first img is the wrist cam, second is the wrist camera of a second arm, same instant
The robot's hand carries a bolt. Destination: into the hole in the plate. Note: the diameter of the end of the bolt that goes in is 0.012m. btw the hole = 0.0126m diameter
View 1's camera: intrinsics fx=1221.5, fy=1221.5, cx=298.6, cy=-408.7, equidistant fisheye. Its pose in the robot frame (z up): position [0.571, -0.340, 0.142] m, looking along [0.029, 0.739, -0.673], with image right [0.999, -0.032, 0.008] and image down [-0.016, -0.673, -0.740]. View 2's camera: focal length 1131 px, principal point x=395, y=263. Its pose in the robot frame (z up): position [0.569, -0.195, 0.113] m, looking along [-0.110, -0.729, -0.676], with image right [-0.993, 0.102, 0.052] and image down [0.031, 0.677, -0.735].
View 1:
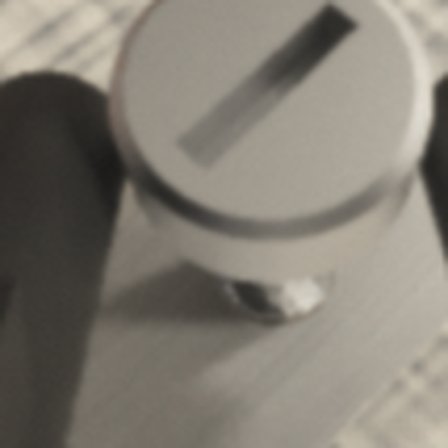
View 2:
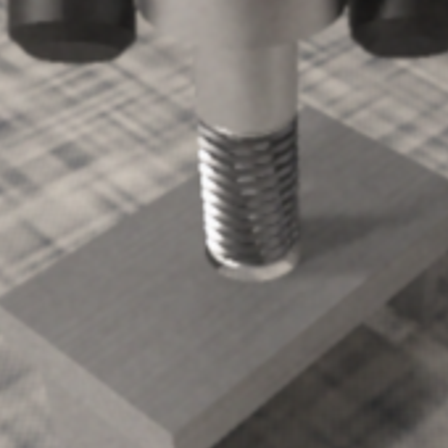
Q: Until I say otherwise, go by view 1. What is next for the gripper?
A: It's lined up and straight, so guide it straight in.
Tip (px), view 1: x=276, y=267
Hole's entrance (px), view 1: x=275, y=270
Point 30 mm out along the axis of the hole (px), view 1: x=271, y=173
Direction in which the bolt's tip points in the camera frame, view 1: [-0.01, 0.74, 0.67]
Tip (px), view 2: x=253, y=240
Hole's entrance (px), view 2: x=254, y=247
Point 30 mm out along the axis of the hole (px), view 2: x=245, y=45
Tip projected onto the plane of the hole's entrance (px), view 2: x=253, y=247
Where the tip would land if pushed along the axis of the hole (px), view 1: x=276, y=270
